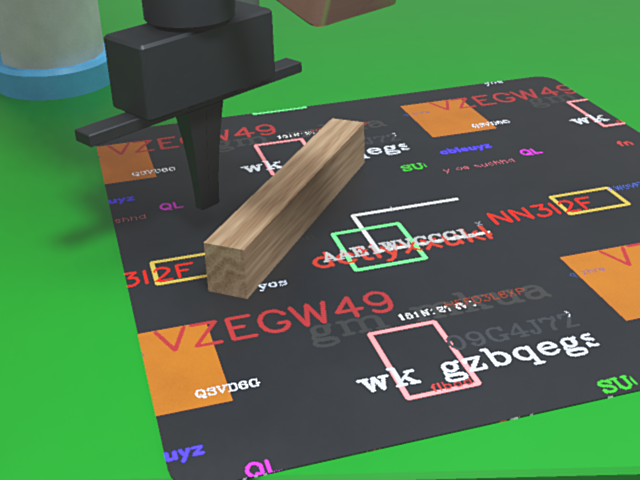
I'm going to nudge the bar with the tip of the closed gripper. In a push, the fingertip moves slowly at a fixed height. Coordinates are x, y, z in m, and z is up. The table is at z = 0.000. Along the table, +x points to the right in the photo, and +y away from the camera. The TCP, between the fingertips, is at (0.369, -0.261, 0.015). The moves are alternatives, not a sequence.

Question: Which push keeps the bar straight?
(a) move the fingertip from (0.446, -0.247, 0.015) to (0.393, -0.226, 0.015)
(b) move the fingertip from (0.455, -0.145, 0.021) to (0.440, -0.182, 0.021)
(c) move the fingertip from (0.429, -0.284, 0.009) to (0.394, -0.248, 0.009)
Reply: (b)

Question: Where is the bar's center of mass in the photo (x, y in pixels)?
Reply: (295, 197)

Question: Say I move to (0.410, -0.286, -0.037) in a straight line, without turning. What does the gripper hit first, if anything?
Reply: The table
